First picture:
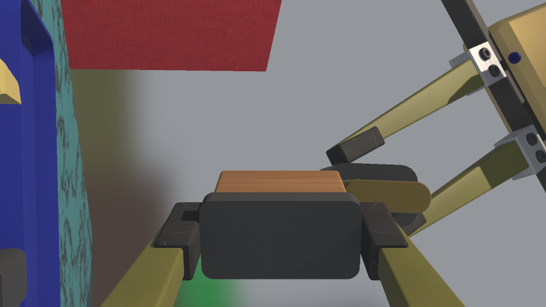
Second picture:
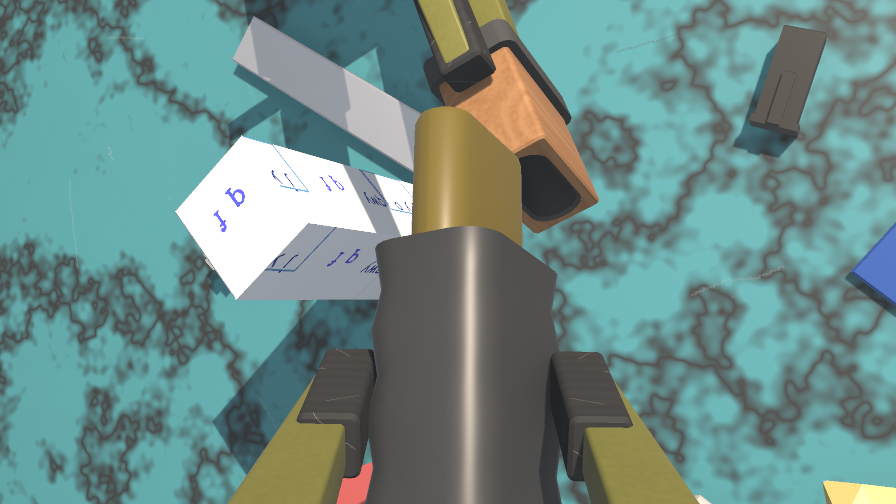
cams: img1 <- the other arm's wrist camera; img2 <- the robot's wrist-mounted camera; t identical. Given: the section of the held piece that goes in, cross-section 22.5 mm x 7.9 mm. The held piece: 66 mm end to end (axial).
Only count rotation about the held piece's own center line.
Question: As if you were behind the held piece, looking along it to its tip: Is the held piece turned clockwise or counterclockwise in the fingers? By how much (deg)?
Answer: 29° counterclockwise
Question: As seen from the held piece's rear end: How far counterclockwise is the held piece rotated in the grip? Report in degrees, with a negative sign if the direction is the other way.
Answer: 29
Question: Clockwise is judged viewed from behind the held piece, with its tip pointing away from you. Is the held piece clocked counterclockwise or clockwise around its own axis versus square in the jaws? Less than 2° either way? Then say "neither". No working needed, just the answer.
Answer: counterclockwise
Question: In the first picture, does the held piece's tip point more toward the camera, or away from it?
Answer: toward
